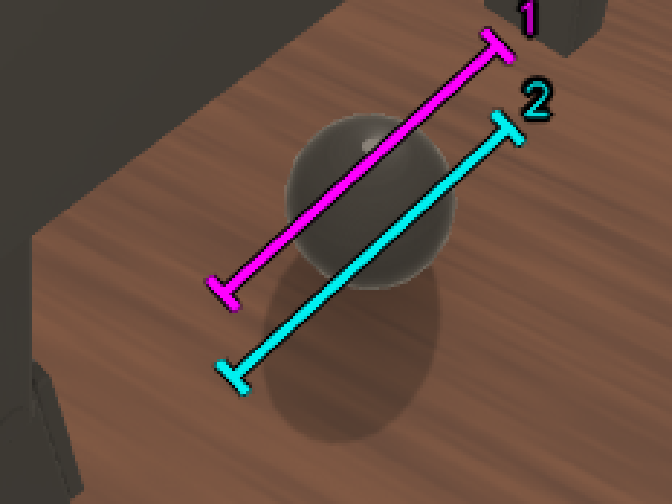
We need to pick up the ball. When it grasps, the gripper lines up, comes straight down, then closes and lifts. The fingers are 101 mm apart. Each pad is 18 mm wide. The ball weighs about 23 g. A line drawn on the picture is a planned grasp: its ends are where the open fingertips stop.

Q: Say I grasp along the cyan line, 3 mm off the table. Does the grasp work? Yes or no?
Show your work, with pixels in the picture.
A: Open fingertips: (233, 377) and (508, 127)
Way in: clear.
The fingers overlap it by 39 mm from their tips.
Width at the pads: 41 mm
Once gripped, the pads press on it head-on.
Weight: about 23 g
Center of mass: (370, 200), 2 mm horizontally from the middle of where it's gripped
The pads can hold that.
Answer: Yes
